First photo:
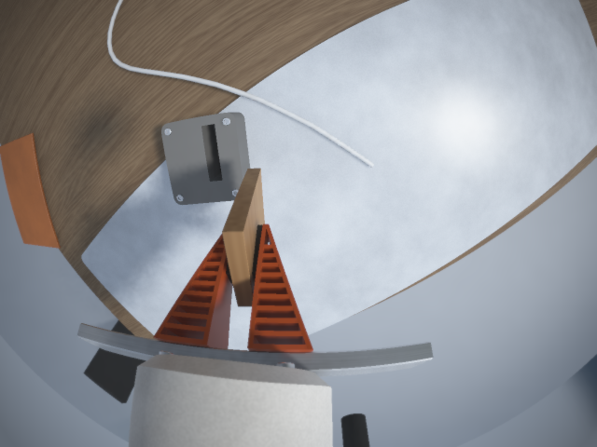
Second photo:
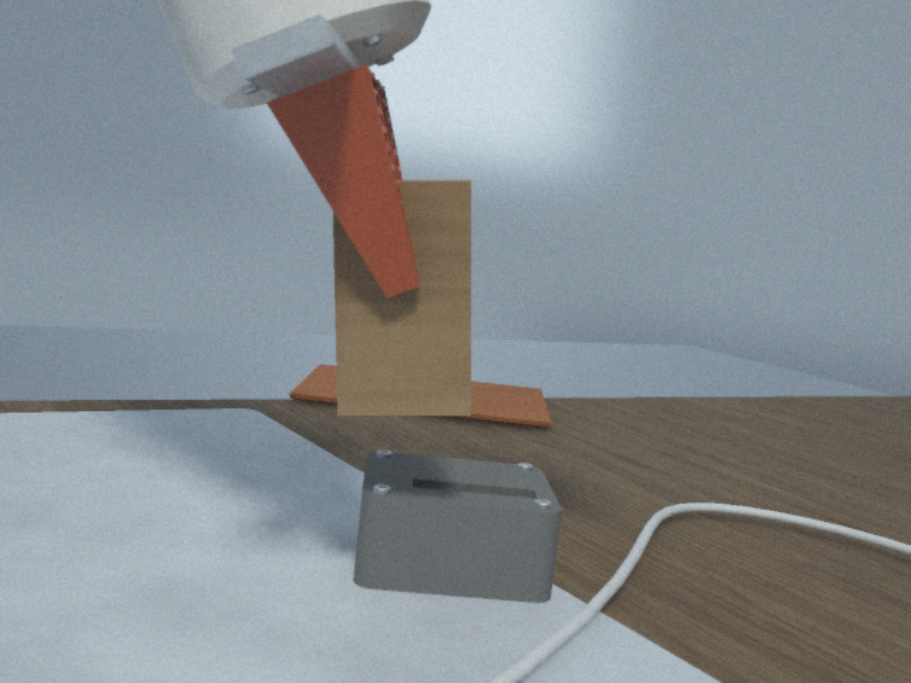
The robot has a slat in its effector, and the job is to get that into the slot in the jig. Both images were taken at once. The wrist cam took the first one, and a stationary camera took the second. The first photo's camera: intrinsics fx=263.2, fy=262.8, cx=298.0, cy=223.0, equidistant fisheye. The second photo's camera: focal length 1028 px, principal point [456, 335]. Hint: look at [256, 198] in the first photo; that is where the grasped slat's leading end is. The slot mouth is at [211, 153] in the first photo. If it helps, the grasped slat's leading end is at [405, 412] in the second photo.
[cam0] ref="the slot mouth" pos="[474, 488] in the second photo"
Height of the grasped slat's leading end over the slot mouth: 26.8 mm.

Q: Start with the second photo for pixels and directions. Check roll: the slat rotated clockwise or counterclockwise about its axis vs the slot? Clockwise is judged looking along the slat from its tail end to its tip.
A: Clockwise
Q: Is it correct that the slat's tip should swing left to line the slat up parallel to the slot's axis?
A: Yes
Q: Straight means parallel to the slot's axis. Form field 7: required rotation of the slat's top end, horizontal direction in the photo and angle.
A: Right, 6°
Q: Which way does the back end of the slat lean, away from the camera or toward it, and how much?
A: Toward the camera, 3 degrees.
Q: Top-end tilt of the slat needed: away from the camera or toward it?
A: The top end needs tilting 3° away from the camera.
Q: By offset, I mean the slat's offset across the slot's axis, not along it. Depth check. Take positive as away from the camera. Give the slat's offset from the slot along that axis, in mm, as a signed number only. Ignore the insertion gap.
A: -32.0
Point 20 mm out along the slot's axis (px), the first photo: [200, 159]
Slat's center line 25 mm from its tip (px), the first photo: [251, 222]
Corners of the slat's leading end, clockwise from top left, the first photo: [247, 168], [260, 167], [265, 226], [253, 226]
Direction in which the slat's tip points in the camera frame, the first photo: [-0.04, -0.51, 0.86]
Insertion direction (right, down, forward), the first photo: [0.01, -0.41, 0.91]
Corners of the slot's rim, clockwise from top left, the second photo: [412, 478], [533, 489], [537, 498], [412, 487]
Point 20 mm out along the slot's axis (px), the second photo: [481, 421]
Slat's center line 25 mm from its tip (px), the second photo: [404, 316]
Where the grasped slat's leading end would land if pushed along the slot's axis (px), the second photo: [394, 513]
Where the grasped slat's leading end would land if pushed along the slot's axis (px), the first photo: [263, 184]
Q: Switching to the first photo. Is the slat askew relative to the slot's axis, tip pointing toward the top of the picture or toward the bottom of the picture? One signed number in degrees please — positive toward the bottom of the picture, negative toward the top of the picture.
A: -6
